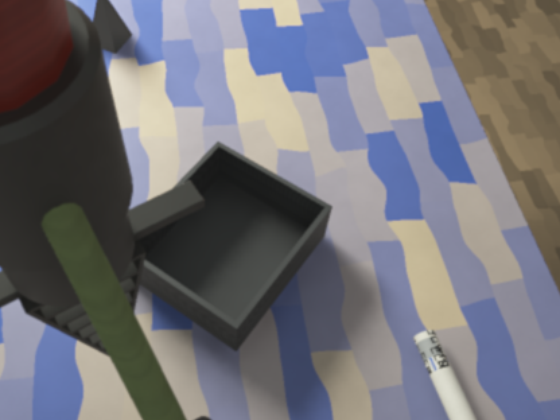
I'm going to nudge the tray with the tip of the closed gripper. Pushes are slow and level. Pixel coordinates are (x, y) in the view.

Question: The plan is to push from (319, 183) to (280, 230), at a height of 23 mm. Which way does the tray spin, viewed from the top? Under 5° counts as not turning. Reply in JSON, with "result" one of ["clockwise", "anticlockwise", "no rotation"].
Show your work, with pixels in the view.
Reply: In the view, it goes mostly down.
The center of mass is at (226, 244).
The push's line passes right of the center of mass.
Pushing down, right of the center of mass, turns it clockwise.
Answer: {"result": "clockwise"}
